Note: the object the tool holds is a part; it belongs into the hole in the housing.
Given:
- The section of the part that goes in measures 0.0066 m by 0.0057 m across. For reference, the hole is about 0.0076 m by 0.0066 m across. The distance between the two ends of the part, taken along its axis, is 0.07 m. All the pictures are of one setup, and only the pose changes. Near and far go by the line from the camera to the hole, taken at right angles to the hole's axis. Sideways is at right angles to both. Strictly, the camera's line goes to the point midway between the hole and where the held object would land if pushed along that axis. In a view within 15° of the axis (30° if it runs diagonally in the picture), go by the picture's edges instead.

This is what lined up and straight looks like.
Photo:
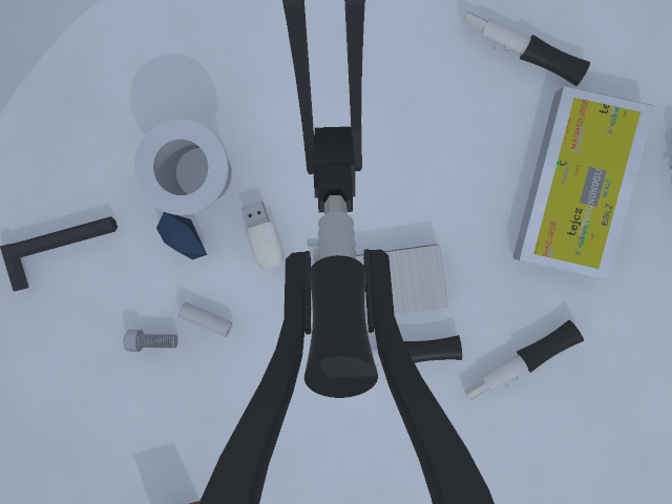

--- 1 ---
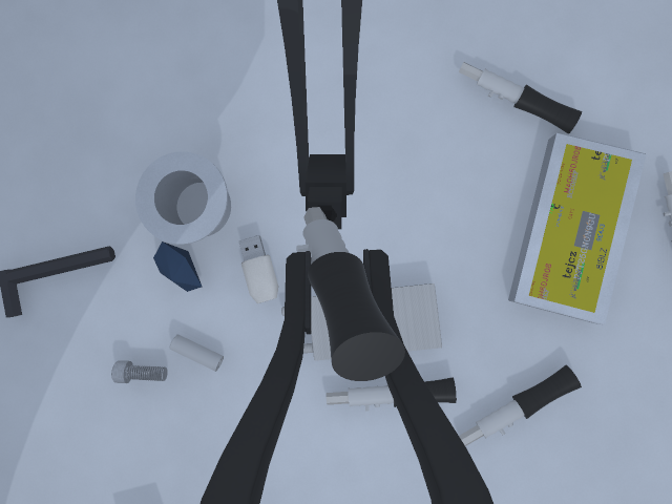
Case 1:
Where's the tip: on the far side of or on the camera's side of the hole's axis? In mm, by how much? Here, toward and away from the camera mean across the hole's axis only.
1.0 mm to the camera's side

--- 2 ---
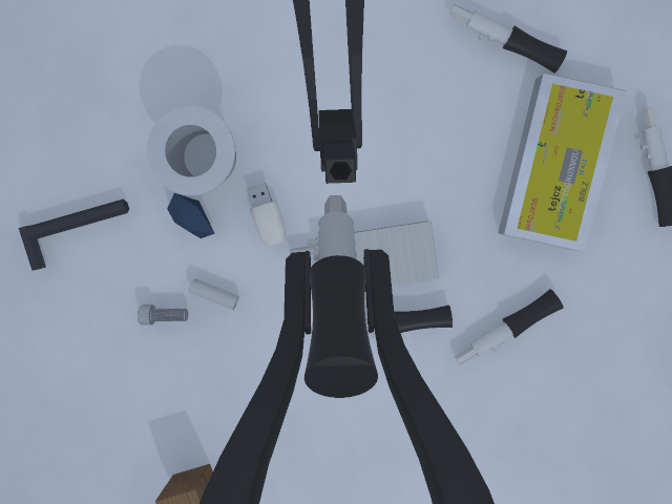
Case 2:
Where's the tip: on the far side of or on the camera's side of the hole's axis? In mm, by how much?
2.8 mm to the camera's side

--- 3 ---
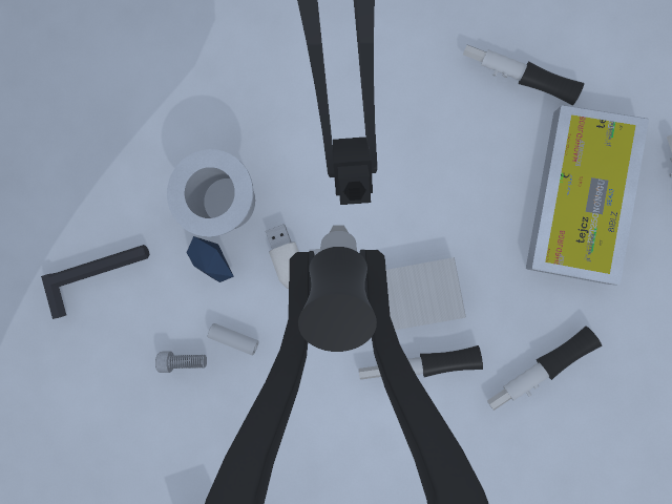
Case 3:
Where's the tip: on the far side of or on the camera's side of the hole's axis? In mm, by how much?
5.5 mm to the far side

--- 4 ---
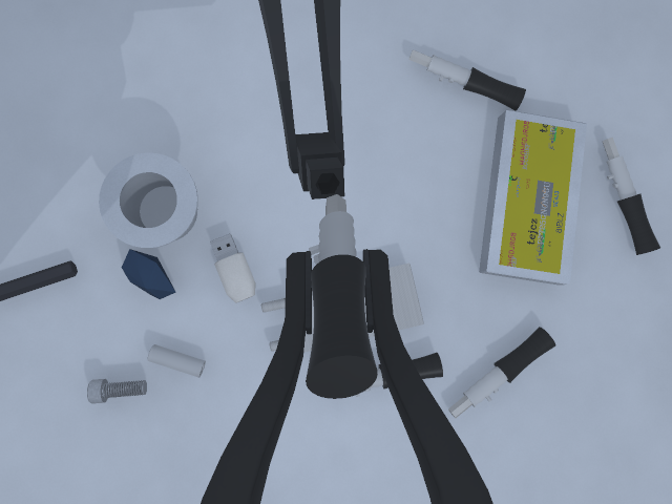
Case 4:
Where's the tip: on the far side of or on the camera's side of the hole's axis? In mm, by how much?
3.6 mm to the far side

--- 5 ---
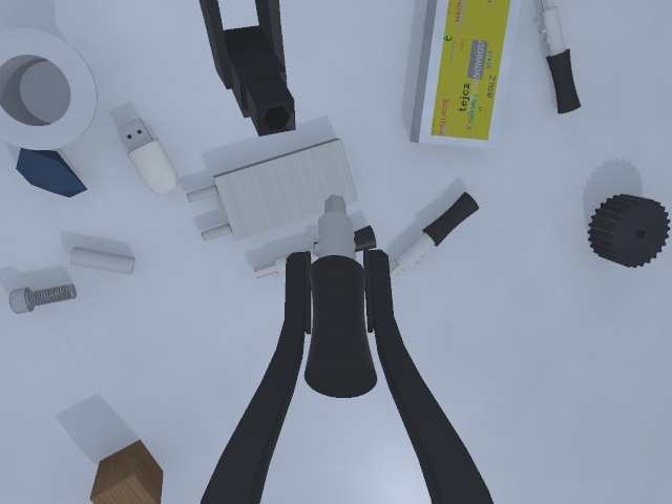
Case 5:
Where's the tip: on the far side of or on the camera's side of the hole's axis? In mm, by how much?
28.4 mm to the far side

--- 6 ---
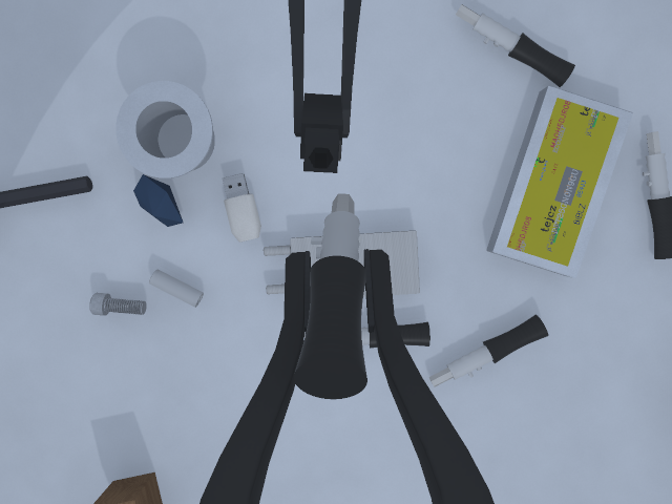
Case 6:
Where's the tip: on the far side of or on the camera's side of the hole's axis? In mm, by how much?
9.8 mm to the far side
